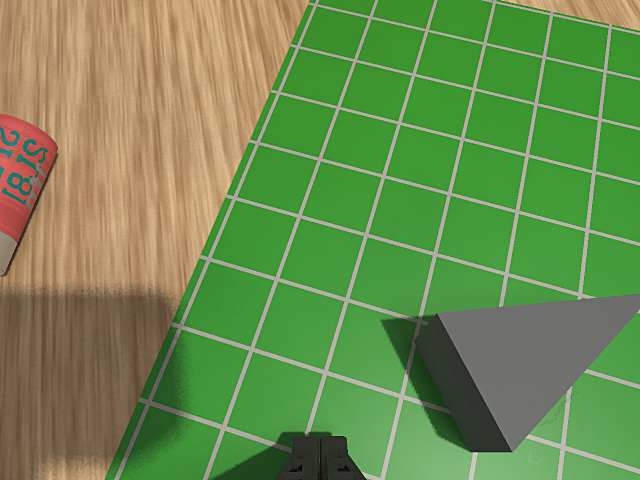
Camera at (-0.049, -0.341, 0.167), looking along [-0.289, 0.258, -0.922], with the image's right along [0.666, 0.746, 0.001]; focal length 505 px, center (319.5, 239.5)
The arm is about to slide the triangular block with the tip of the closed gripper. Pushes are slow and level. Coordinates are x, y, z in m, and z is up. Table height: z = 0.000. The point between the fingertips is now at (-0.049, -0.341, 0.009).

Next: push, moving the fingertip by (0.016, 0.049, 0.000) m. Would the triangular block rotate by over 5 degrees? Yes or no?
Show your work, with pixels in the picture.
The push goes from (319, 453) to (473, 379).
In the picture, it goes mostly right.
The center of mass is at (511, 360). Projected to the push's height, it's at (500, 365).
The push's line passes through the center of mass.
Pushing right, through the center of mass, slides it with almost no turn.
Answer: No
